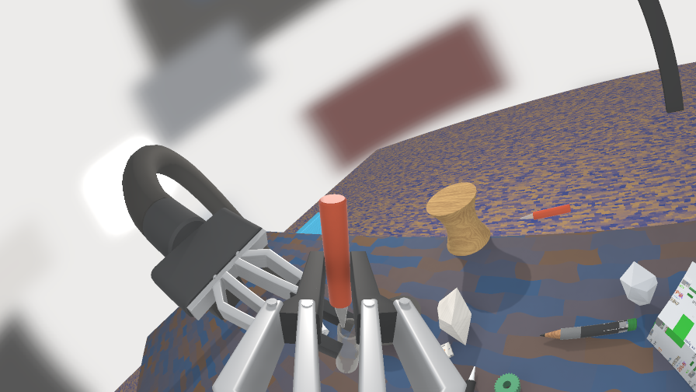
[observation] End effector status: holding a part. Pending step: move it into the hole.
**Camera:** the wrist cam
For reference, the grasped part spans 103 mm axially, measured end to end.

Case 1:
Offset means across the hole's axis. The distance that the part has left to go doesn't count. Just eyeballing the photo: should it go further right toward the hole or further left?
It should go further right.

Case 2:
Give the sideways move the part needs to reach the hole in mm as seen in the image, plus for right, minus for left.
+5.1 mm

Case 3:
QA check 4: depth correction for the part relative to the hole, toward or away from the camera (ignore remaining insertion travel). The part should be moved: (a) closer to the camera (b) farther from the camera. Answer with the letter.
b

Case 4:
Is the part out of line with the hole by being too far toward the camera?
Yes

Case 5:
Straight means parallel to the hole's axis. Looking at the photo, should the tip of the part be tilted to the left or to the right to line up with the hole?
To the left.

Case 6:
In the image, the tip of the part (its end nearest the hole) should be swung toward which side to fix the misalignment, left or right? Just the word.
left

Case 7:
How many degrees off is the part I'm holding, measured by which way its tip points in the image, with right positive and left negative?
4°

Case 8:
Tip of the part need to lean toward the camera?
No

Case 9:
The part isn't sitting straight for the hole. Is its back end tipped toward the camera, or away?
Away
